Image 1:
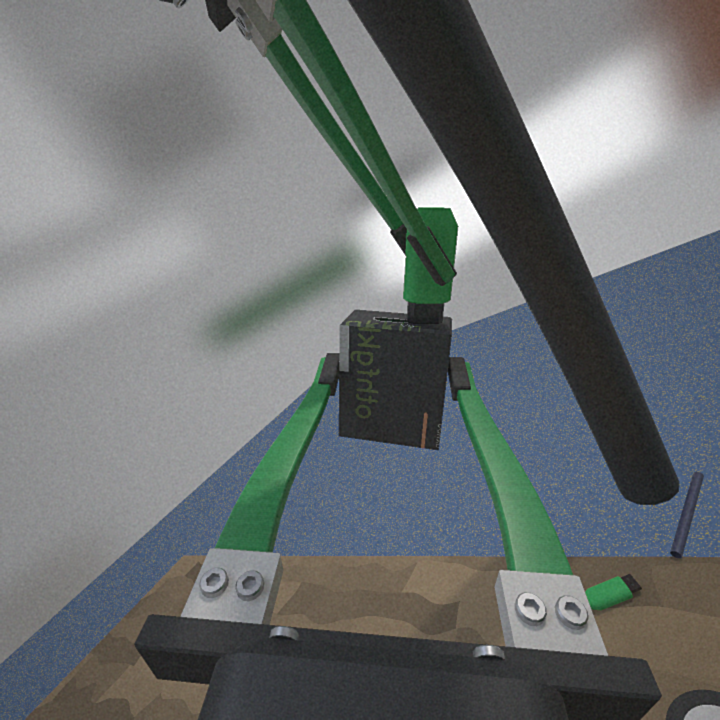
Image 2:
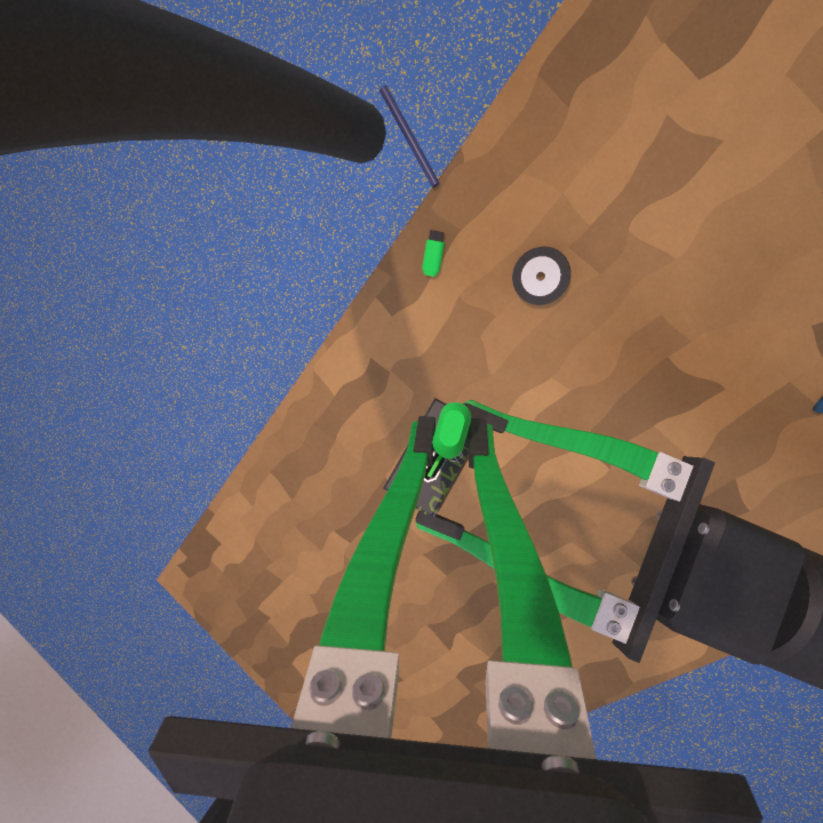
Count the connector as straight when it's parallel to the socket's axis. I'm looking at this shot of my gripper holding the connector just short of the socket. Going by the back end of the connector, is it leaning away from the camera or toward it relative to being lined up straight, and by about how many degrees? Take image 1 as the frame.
Toward the camera, 3°
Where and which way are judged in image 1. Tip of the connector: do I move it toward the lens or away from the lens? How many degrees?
Toward the lens, 3°
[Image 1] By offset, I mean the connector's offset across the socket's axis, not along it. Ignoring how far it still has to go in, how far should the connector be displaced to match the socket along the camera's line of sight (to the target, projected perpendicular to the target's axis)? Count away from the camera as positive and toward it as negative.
+1.2 mm
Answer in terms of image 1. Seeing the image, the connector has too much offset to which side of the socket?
The right
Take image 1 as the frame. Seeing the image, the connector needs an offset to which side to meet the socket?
The left
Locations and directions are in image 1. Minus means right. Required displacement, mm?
12.9 mm
